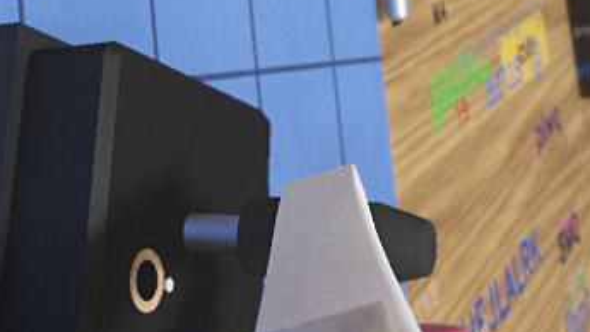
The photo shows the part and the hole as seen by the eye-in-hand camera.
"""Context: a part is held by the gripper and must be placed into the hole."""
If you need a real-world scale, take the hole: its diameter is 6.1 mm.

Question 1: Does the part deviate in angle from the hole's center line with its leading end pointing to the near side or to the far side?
Near side
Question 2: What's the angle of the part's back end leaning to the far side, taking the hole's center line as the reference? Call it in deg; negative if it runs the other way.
+3
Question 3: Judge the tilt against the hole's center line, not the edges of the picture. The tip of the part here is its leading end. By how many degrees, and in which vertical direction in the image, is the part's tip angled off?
4° up
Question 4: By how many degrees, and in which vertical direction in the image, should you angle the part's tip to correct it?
4° down
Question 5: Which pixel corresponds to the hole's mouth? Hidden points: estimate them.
(146, 280)
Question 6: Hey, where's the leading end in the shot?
(187, 231)
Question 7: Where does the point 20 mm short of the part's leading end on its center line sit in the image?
(311, 239)
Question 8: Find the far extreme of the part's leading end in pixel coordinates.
(193, 231)
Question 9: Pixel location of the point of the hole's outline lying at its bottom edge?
(146, 301)
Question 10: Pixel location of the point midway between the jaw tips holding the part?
(341, 233)
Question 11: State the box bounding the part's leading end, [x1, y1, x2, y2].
[181, 218, 193, 244]
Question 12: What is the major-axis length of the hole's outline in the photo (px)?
42 px
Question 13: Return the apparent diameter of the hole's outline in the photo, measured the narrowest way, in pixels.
22 px
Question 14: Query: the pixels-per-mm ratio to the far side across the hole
3.6
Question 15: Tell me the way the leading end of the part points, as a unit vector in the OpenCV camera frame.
[-0.88, 0.06, 0.47]
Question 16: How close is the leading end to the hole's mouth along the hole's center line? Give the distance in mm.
8 mm
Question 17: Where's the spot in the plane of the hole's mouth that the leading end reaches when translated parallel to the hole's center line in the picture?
(145, 231)
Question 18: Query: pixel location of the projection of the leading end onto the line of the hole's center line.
(189, 281)
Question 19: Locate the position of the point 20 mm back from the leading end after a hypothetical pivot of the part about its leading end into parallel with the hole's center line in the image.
(307, 229)
